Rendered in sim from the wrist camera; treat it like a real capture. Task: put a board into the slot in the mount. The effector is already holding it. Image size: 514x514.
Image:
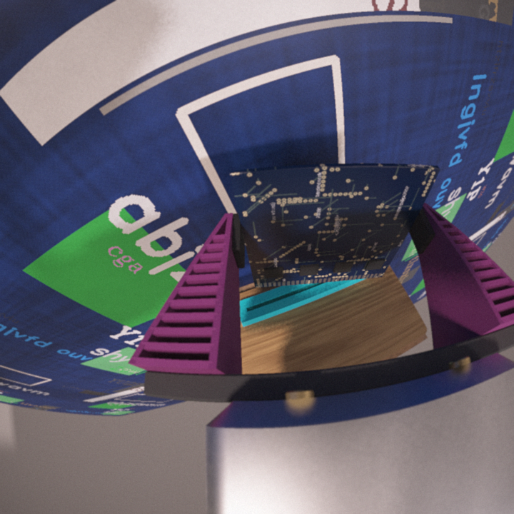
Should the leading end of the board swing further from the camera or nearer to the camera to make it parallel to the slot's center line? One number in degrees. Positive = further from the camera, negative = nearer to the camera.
0
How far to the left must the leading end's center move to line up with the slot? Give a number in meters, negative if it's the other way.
+0.0065
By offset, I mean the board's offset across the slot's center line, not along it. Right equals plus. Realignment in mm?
-6.5 mm
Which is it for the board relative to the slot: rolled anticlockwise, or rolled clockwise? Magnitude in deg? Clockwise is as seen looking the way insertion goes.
Clockwise, 18 degrees
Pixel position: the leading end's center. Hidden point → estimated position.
(320, 281)
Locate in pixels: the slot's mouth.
(305, 288)
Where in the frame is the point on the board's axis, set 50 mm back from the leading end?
(339, 200)
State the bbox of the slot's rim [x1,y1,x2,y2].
[246, 265, 357, 311]
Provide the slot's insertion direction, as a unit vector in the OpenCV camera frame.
[0.11, 0.55, 0.83]
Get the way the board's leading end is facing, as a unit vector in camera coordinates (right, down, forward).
[0.11, 0.55, 0.83]
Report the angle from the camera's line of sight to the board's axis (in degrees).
28 degrees
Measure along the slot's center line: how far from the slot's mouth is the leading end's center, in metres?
0.0101 m
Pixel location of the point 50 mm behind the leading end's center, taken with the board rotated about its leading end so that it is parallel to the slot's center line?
(339, 200)
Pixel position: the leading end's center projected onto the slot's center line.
(306, 278)
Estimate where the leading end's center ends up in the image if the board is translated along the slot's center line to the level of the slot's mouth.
(318, 290)
